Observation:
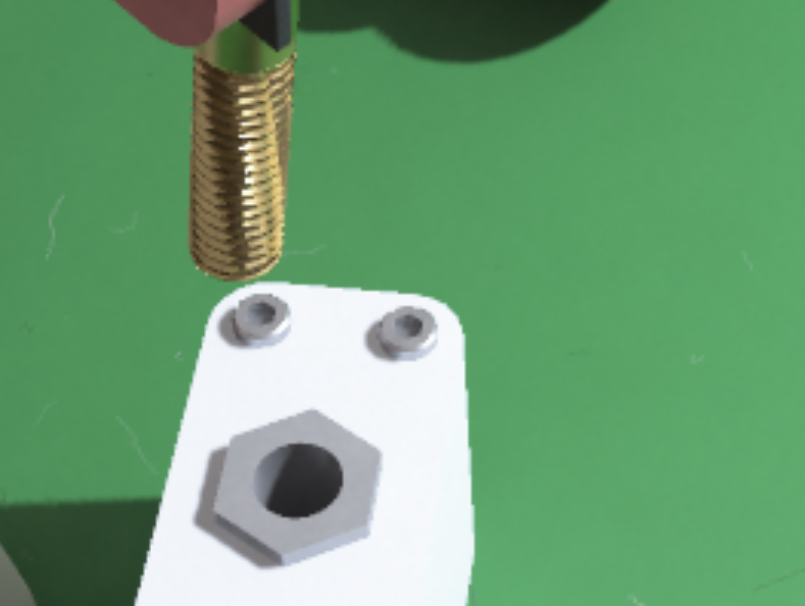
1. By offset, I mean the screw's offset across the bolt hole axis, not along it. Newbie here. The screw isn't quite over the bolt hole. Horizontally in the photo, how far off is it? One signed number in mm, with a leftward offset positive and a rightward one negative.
+2.1 mm
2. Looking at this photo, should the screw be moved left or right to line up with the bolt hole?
It should be moved right.
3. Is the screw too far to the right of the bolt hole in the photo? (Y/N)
N
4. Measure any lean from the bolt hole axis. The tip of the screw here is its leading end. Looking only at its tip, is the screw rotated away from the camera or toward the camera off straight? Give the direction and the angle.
Toward the camera, 1.8°
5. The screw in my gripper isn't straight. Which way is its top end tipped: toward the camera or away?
Away from the camera.
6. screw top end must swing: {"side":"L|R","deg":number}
{"side":"L","deg":8.5}
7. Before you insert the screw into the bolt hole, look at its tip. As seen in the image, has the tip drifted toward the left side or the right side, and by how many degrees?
The left side, 8.5 degrees
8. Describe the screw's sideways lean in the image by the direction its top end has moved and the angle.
Right, 8.5°
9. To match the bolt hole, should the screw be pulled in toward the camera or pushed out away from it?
Pulled in
